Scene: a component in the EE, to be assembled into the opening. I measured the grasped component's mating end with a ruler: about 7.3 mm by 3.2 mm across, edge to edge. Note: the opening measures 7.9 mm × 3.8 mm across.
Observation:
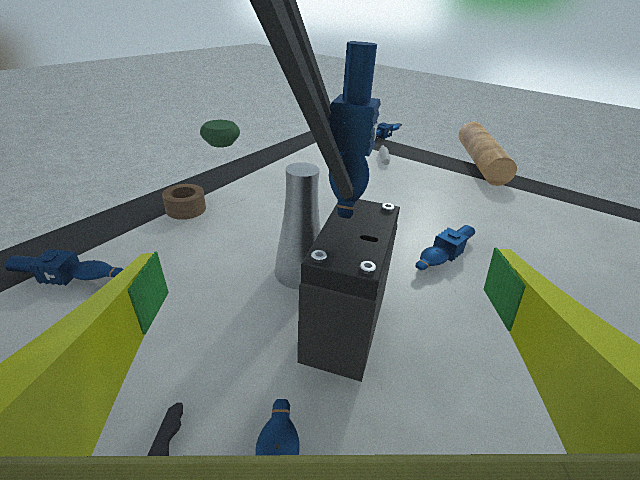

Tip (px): [344, 216]
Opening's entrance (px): [369, 238]
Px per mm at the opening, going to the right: 2.3
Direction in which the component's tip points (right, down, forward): [-0.05, 0.82, 0.57]
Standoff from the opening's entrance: 8.2 mm
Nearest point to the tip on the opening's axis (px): [371, 222]
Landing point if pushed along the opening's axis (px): [342, 232]
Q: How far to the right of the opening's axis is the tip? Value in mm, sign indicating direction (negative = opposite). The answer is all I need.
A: -11.6
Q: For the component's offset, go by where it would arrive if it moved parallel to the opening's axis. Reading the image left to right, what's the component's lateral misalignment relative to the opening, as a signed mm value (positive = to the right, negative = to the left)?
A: -11.6 mm
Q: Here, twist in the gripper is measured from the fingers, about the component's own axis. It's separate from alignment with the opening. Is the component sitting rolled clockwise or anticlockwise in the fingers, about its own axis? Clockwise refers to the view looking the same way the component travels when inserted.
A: Clockwise
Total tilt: 0°
